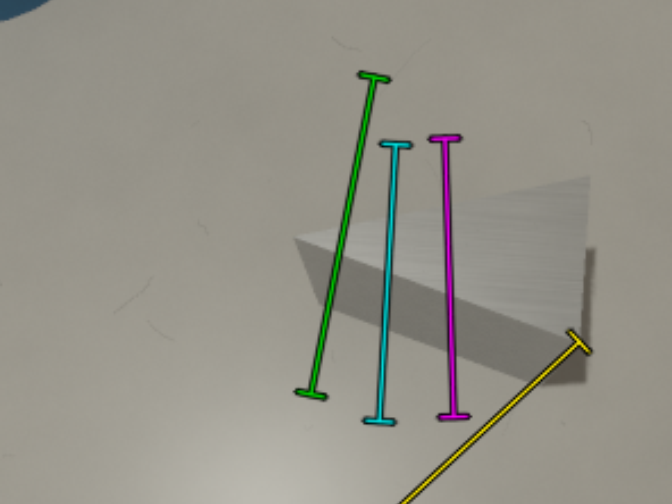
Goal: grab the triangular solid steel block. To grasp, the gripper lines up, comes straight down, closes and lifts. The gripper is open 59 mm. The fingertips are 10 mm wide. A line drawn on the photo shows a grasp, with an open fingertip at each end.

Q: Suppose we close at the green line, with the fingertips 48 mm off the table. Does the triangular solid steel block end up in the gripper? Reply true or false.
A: false
